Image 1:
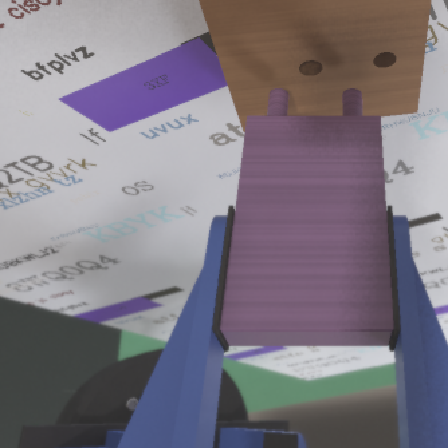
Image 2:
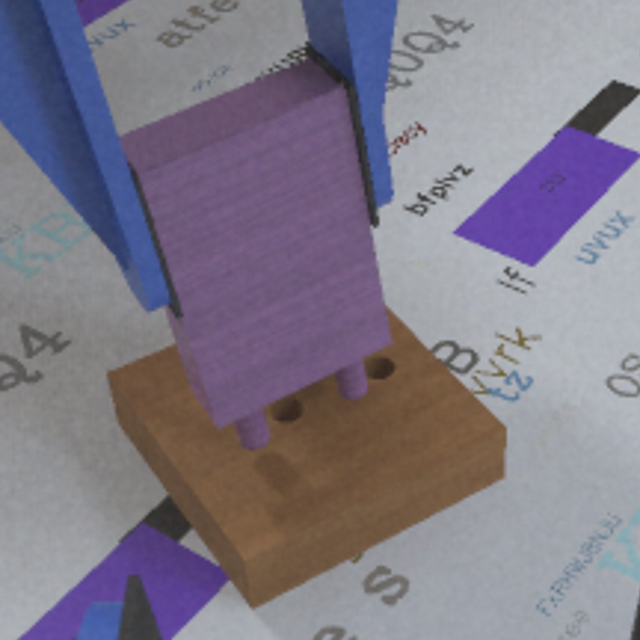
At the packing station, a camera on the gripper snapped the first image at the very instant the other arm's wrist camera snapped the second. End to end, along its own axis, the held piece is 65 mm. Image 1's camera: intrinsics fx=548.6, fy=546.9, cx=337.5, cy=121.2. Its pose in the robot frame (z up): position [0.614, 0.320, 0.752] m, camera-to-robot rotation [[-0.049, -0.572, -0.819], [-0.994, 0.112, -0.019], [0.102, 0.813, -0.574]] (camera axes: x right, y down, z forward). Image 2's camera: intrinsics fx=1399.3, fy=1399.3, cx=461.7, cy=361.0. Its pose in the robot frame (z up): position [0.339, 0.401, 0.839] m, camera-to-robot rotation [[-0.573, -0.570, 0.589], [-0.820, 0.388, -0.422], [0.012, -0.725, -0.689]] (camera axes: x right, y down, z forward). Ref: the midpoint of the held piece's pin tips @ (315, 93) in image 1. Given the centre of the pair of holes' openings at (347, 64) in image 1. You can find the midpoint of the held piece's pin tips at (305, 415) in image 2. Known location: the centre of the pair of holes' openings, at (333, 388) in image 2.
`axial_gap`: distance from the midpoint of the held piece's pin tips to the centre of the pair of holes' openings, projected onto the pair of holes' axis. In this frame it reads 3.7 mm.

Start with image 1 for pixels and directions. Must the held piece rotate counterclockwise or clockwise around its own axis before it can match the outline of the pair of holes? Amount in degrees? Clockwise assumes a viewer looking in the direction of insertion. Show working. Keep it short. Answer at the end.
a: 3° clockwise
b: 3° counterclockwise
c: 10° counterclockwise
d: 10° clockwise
Across its tip, its midline runs from (269, 93) to (361, 93)
Matched to the pair of holes, that would run from (269, 94) to (361, 91)
So it's rolled about 3° clockwise
So: b
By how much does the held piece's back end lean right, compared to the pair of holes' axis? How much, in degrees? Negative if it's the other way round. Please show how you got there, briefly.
Tip at (315, 93)
50 mm back along its center line: (310, 267)
If it were straight, that would be at (333, 270)
The difference has a component of 22.4 px left
At about 4.57 px/mm, that's 22.4 / 4.57 = 4.9 mm
Its back end leans asin(4.9 / 50) = 6° that way, so its tip points right
So: -6
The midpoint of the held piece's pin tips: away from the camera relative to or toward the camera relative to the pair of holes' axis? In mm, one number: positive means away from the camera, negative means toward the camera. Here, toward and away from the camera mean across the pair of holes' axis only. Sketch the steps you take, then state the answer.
Image 1: tip at (315, 93), pair of holes at (347, 64)
Image 2: tip at (305, 415), pair of holes at (333, 388)
Let g be the gap along the axis, d the offset away from image 1's camera, and s the offset to the right in image 1
s ≈ -9.6 mm
In image 1 it looks 6.5 mm out along the axis: 0.76 g + 0.65 d + 0.03 s = 6.5
In image 2 it looks -4.4 mm out along the axis: 0.71 g - 0.61 d + 0.34 s = -4.4
Solving: g = 3.7 mm, d = 6.1 mm
So: 6.1
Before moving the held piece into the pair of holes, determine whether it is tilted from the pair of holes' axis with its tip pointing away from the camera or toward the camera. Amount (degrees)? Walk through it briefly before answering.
If it were straight, the held piece would be seen about 52° from end-on
It's seen about 49° from end-on
Its back end leans 52 - 49 = 3° toward the camera, so its tip points away from the camera
So: away, 3°
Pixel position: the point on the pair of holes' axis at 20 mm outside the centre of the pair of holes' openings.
(356, 124)
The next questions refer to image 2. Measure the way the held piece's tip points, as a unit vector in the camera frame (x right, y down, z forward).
[0.10, 0.71, 0.70]
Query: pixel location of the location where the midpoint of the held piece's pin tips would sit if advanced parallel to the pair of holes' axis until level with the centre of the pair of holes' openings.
(306, 429)
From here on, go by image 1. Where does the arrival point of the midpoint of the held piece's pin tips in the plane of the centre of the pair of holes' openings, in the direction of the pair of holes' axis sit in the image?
(314, 82)
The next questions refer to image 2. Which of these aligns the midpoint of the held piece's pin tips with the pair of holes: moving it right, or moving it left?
right
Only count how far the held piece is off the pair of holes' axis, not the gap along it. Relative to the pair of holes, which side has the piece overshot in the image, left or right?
Left
